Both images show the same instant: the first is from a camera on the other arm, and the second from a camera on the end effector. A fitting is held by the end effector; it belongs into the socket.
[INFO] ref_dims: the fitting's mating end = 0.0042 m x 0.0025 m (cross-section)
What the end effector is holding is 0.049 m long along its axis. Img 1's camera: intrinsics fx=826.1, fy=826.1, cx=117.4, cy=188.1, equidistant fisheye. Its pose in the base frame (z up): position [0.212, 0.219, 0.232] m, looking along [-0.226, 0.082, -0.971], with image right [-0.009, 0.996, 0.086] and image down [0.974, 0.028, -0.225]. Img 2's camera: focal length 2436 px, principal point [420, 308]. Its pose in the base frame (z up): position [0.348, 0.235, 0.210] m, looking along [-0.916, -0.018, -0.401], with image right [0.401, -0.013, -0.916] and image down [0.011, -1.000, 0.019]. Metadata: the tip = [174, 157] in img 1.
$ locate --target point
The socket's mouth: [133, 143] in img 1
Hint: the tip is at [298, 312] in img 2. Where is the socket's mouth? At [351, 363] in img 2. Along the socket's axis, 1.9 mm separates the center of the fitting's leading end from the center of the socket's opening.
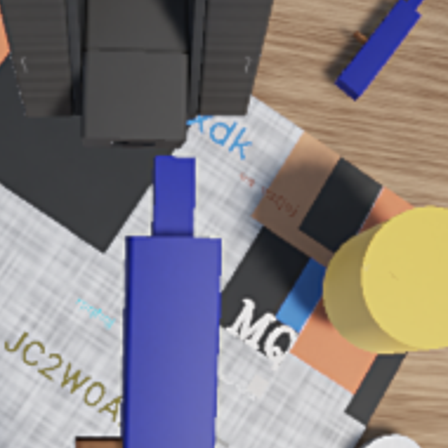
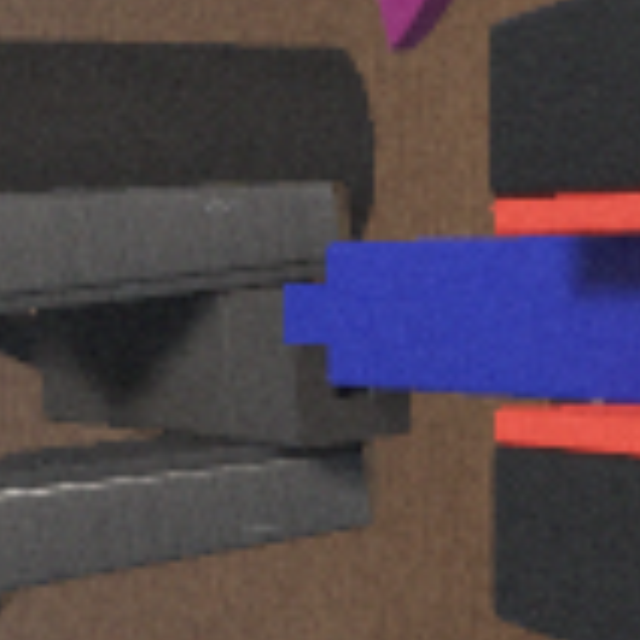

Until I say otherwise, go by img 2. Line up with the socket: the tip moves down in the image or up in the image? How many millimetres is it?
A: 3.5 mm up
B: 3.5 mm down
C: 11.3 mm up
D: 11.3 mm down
B
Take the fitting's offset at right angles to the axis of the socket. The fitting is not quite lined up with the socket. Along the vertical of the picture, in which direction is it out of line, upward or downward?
Upward
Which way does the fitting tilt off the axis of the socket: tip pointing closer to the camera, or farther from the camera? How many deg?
0 degrees
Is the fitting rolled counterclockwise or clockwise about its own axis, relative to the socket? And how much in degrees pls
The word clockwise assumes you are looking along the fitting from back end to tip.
Unclear from this view: probably between 23 degrees clockwise and 6 degrees counterclockwise. I'd look again from closer, or from another side.
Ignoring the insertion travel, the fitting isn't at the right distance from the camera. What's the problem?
It's too close to the camera.
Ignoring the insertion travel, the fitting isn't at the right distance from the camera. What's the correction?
Move it farther from the camera.
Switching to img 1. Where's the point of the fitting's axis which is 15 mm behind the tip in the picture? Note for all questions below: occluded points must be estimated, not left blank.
[171, 301]
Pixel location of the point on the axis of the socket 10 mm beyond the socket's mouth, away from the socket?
[130, 234]
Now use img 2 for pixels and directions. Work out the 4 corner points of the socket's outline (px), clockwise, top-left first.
[330, 332], [367, 328], [372, 394], [335, 399]
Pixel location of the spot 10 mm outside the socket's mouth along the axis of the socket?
[429, 367]
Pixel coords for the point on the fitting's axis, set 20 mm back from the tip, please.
[461, 315]
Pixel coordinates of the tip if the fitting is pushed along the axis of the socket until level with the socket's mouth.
[284, 312]
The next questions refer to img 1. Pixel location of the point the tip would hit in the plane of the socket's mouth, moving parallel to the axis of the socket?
[174, 139]
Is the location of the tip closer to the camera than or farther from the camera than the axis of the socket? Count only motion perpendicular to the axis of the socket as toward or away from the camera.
Closer
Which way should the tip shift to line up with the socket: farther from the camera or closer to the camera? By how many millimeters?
5.0 mm farther
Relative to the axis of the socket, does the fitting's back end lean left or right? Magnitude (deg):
0 degrees
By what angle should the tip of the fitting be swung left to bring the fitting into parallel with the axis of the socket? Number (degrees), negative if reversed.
0
